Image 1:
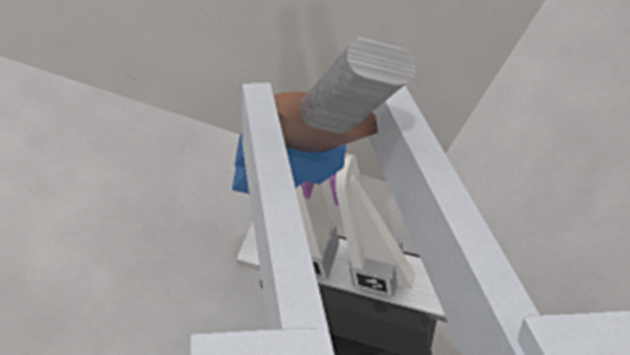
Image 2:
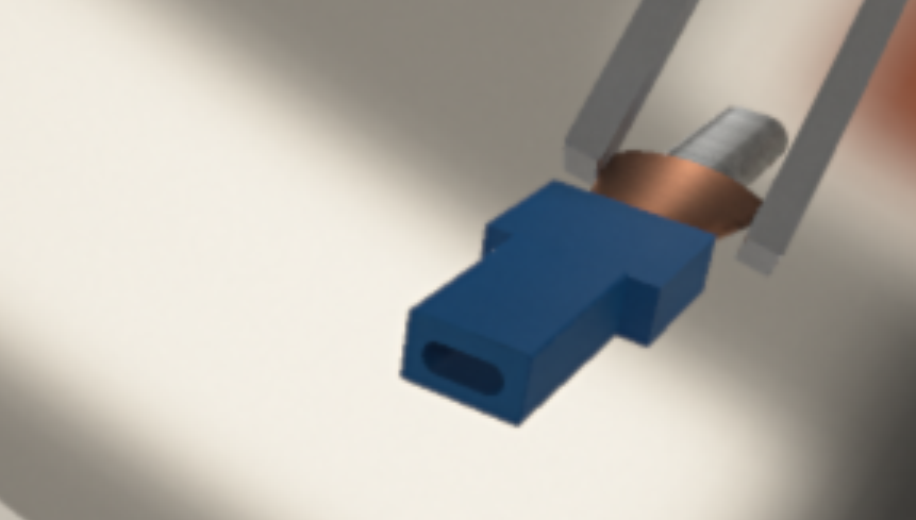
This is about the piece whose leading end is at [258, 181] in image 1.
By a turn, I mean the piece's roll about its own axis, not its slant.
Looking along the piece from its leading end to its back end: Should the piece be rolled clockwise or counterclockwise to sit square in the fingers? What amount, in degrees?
13 deg clockwise

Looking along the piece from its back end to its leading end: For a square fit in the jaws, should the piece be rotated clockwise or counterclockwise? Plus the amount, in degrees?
13 deg counterclockwise

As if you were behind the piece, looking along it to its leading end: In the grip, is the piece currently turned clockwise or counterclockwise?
Clockwise
